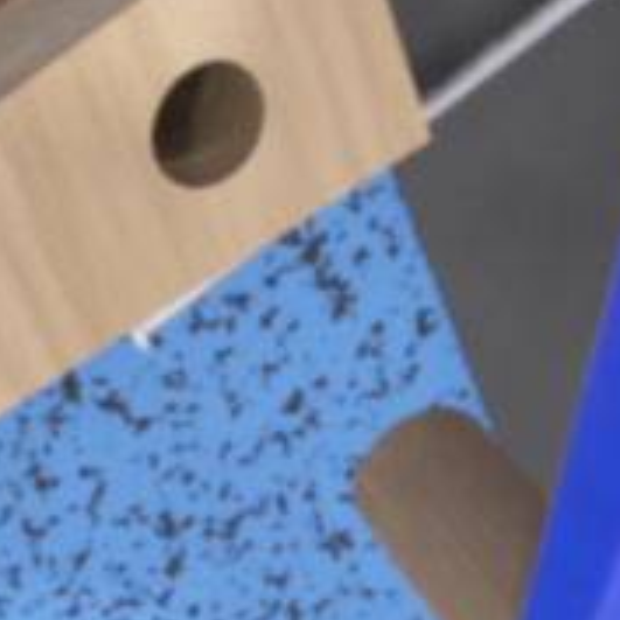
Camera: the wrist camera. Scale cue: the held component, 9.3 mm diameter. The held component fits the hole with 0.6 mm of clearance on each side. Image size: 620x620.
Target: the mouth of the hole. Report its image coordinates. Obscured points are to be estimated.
[207, 125]
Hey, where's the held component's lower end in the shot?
[419, 471]
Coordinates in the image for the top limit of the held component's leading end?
[442, 406]
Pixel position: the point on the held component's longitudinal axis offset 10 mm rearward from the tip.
[475, 541]
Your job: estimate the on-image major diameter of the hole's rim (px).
136
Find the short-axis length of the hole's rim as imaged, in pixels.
106
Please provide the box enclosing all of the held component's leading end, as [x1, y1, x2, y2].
[352, 406, 487, 532]
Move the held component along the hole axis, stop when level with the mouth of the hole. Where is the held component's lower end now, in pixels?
[223, 265]
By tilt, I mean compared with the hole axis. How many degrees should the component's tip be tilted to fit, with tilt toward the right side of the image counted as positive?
5°
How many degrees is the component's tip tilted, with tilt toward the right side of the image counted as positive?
-5°
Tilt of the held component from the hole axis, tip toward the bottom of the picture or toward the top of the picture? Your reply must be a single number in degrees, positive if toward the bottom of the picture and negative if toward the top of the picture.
-7
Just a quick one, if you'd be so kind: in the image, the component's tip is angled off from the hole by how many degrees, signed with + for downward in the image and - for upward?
-7°
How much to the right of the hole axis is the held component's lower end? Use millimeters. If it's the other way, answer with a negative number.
4.1
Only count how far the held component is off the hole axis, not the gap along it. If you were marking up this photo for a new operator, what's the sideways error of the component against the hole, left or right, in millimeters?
Right, 4.1 mm
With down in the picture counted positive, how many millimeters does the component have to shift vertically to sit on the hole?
-11.9 mm
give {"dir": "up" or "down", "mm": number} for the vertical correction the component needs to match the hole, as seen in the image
{"dir": "up", "mm": 11.9}
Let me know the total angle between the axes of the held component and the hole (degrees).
8
